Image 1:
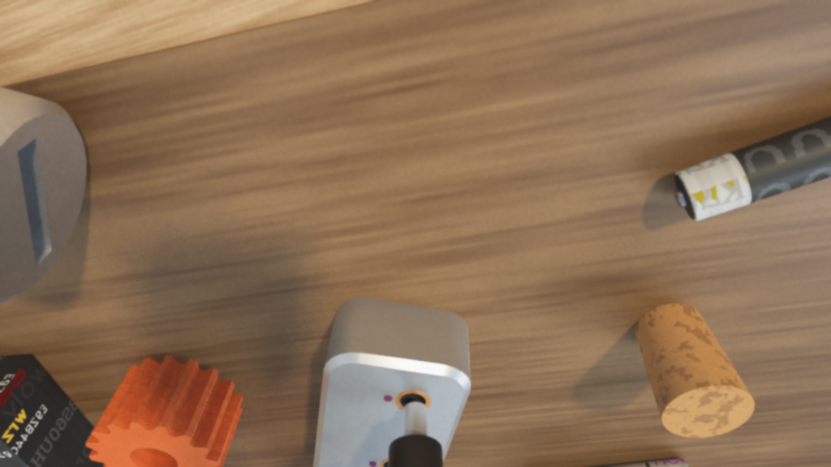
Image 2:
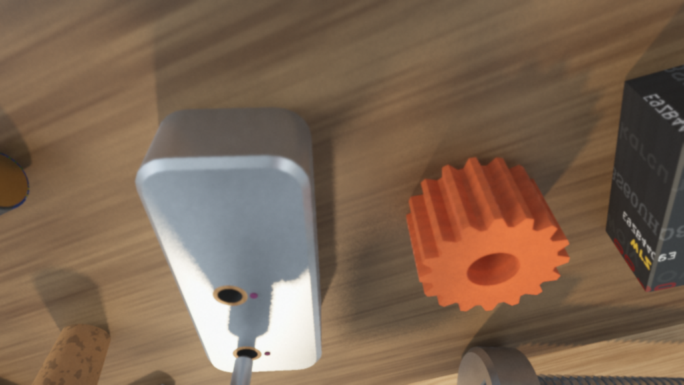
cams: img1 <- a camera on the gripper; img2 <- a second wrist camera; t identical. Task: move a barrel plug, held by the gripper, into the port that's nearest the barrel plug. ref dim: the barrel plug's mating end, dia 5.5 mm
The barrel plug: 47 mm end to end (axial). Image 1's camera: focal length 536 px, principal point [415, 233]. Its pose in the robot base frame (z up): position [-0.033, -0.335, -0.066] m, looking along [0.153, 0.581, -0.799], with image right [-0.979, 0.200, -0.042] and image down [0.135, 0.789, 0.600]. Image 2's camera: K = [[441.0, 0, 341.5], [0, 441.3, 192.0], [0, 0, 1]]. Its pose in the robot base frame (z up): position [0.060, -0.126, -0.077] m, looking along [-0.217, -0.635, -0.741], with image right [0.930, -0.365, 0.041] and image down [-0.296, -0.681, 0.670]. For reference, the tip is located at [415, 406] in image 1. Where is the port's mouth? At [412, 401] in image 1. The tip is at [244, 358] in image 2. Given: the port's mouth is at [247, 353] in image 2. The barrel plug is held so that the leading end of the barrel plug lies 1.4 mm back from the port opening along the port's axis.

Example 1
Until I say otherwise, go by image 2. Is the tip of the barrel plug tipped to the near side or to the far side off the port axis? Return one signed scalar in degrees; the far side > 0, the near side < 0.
-1.0
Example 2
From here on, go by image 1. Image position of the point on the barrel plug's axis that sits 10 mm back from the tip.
[415, 445]
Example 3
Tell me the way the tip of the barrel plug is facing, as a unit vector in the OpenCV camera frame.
[0.00, -0.60, 0.80]
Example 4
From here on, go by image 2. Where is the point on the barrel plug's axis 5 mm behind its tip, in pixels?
[241, 375]
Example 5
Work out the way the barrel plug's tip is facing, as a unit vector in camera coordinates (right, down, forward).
[0.00, -0.68, 0.74]
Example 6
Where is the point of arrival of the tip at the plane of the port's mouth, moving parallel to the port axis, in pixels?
[245, 354]
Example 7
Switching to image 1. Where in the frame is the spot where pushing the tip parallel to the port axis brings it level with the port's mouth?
[415, 401]
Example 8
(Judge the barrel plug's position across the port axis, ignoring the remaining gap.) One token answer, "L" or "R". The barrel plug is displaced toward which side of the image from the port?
R
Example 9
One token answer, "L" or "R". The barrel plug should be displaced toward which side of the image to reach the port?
L
